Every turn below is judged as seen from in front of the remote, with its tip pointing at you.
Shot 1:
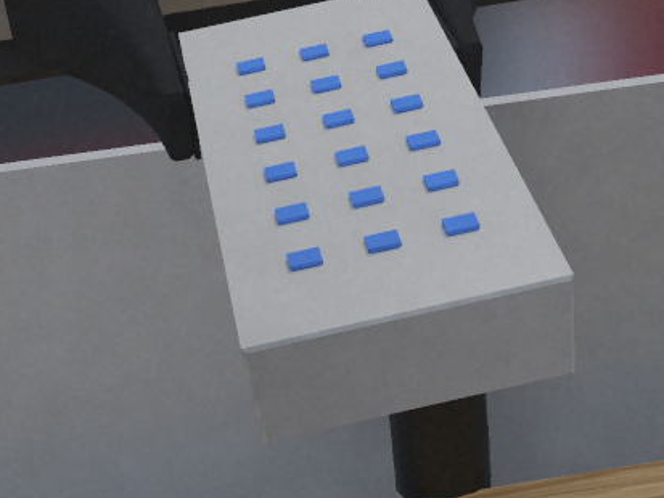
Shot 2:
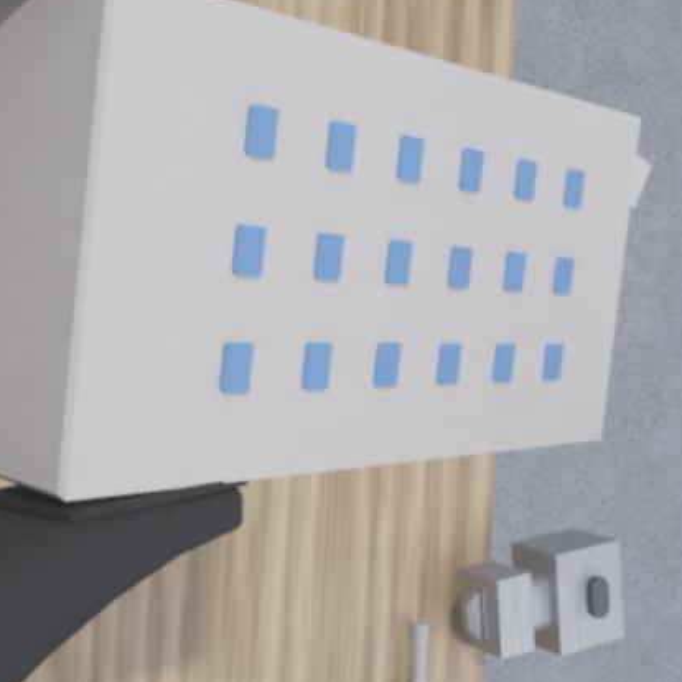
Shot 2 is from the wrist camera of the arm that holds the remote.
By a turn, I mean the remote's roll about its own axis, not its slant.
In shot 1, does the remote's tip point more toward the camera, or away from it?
Toward
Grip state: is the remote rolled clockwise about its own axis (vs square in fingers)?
No
